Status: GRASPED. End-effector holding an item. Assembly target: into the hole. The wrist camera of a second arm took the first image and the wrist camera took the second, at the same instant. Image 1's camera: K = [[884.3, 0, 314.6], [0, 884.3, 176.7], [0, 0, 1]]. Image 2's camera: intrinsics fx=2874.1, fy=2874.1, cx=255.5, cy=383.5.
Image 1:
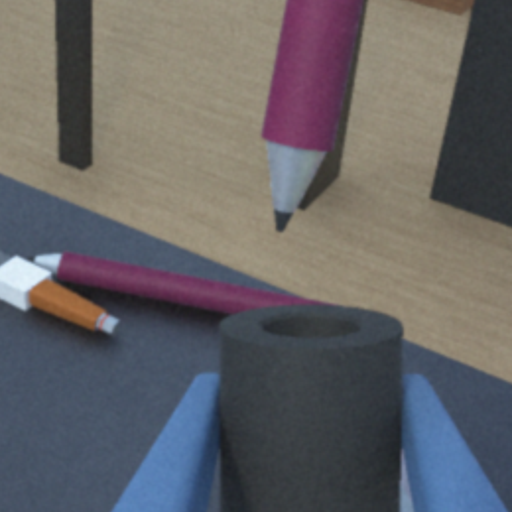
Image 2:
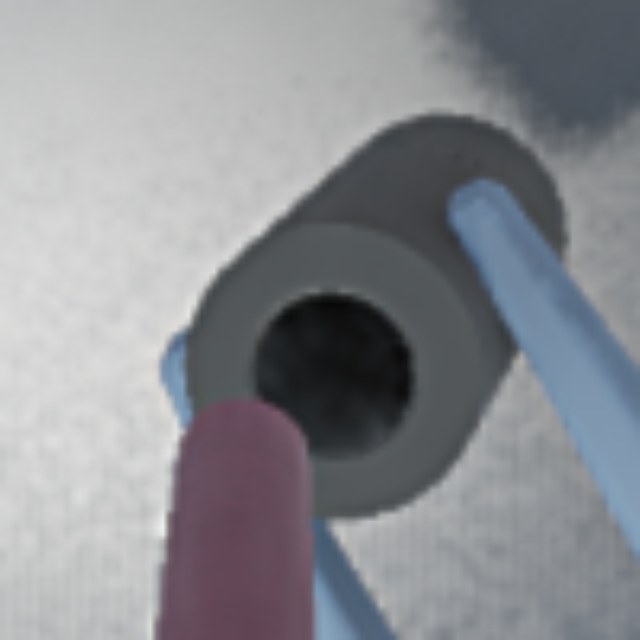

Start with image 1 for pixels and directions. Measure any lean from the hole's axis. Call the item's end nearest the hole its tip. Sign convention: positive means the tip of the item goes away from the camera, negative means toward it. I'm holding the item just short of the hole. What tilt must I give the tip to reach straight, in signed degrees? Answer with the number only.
-6

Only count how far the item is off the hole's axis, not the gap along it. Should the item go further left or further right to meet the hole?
right

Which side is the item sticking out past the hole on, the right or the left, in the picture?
left

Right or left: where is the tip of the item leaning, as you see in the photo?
left

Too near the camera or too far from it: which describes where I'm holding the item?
Too far from it.

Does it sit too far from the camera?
Yes.
